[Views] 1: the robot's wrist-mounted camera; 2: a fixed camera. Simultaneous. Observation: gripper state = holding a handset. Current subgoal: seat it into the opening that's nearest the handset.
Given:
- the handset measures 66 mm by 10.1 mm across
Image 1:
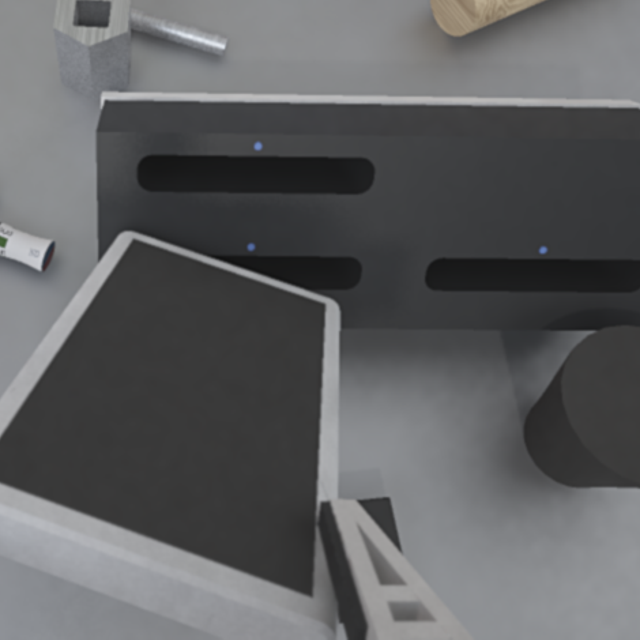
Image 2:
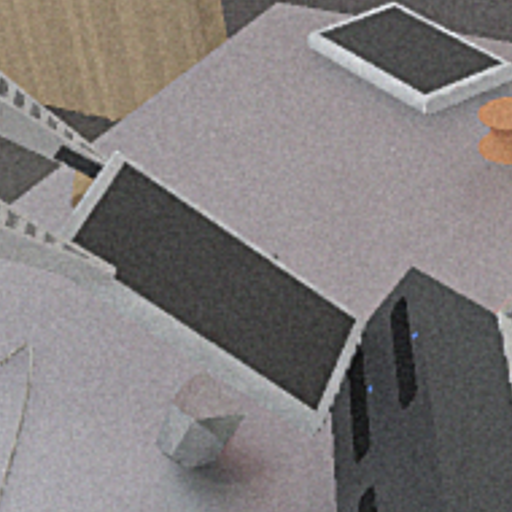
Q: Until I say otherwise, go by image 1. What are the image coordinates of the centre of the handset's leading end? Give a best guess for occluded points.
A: (225, 279)
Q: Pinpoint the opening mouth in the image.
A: (249, 272)
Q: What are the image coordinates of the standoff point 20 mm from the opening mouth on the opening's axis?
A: (257, 302)
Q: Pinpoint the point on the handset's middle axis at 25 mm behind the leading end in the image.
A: (213, 318)
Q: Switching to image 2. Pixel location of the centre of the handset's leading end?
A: (341, 378)
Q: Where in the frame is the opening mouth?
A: (358, 403)
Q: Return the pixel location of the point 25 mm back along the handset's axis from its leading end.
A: (287, 342)
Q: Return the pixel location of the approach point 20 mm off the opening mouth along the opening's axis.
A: (315, 381)
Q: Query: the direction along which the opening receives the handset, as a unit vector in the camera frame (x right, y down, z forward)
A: [0.78, 0.41, 0.48]
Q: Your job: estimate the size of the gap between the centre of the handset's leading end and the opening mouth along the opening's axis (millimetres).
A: 9.0 mm
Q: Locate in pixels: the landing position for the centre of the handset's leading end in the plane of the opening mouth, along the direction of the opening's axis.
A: (360, 388)
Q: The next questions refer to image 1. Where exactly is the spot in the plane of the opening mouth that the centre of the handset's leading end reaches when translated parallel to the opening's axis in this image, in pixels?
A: (223, 266)
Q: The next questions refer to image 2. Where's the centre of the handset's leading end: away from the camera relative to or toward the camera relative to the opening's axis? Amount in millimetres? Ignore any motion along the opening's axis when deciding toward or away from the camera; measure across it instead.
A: Away, 5.8 mm
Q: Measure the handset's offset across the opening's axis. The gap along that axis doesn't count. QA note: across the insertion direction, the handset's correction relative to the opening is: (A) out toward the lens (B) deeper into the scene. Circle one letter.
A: A
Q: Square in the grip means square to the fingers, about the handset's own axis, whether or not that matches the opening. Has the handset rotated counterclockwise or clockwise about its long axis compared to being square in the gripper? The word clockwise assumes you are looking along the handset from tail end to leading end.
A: Clockwise
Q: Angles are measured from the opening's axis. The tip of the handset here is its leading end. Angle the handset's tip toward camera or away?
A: away
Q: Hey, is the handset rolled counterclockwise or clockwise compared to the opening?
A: Clockwise
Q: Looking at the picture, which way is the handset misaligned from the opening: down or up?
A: Up
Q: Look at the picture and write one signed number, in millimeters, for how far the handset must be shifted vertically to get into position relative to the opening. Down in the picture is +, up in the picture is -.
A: +5.5 mm
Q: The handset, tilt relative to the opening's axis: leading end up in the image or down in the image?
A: Down
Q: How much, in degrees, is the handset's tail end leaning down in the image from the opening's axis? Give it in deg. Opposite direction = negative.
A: -6
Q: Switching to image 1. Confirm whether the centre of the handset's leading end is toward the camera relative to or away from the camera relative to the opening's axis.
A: Toward
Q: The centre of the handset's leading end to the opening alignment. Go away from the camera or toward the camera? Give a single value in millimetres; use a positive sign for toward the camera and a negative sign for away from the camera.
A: -3.8
